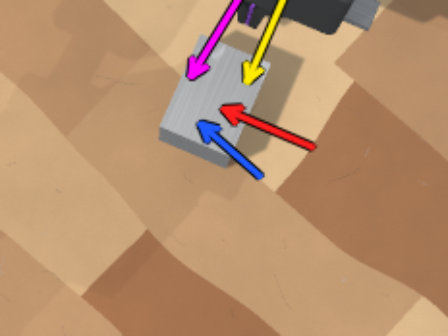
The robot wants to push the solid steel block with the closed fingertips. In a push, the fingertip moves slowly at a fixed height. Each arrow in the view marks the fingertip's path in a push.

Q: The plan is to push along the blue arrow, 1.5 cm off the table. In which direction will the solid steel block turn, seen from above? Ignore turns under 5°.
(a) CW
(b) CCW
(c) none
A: a
